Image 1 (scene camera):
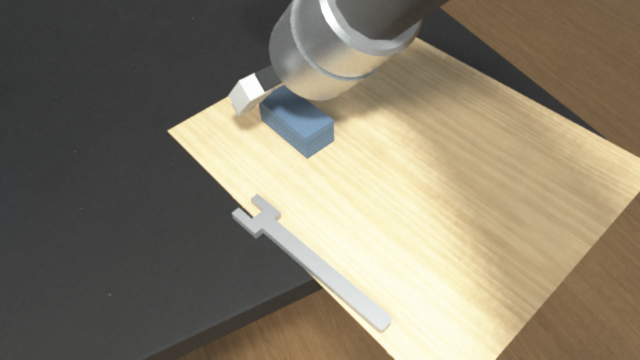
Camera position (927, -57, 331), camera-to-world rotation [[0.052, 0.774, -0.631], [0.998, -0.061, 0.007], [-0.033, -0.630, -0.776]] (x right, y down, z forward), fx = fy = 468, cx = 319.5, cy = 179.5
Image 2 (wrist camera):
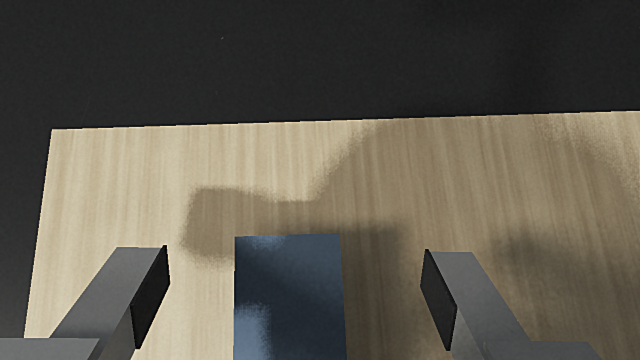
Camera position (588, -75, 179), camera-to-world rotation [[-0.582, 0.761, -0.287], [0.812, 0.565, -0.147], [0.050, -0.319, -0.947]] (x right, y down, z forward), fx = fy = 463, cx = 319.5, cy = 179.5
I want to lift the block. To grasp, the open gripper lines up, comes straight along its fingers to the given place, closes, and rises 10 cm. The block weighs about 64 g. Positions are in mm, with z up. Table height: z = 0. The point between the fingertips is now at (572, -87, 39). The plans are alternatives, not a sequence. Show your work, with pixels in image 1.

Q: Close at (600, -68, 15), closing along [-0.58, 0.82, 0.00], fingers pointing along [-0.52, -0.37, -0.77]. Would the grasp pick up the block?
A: Open fingertips: (269, 142) and (332, 106)
Their height above the table: 15 mm
Way in: clear.
The fingers overlap it by 23 mm from their tips.
Width at the pads: 35 mm
Once gripped, the pads press on it head-on.
Weight: about 64 g
Center of mass: (295, 120)
The pads can hold that.
Answer: Yes.

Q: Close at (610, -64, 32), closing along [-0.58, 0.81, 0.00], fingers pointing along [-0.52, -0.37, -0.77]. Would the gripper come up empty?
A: Open fingertips: (272, 138) and (337, 100)
Their height above the table: 32 mm
Way in: clear.
The fingers overlap it by 1 mm from their tips.
They meet a corner or a slope.
That's too steep for friction to hold.
Answer: Yes.

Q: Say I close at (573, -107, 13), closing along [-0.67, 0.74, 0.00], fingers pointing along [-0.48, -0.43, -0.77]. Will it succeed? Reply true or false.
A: Open fingertips: (233, 129) and (290, 91)
Their height above the table: 13 mm
Way in: clear.
The fingers overlap it by 26 mm from their tips.
Width at the pads: 36 mm
Once gripped, the pads press on it head-on.
Weight: about 64 g
Center of mass: (295, 120)
The pads can hold that.
Answer: true

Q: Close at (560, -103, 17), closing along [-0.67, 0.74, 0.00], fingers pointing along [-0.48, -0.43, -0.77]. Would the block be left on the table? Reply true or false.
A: Open fingertips: (237, 116) and (294, 79)
Their height above the table: 17 mm
Way in: clear.
The fingers overlap it by 20 mm from their tips.
Width at the pads: 34 mm
Once gripped, the pads press on it head-on.
Weight: about 64 g
Center of mass: (295, 120)
The pads can hold that.
Answer: false

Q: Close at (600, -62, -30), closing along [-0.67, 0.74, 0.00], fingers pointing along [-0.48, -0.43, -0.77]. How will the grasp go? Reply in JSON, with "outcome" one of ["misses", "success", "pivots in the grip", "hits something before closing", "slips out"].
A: Open fingertips: (283, 175) and (336, 135)
Their height above the table: -30 mm
Way in: a finger hits the table at (360, 131).
Answer: {"outcome": "hits something before closing"}

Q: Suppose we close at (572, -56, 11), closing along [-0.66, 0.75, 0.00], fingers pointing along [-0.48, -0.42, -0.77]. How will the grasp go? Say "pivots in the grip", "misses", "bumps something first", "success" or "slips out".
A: Open fingertips: (284, 126) and (339, 89)
Their height above the table: 11 mm
Way in: a finger hits the block at (298, 125).
Answer: bumps something first
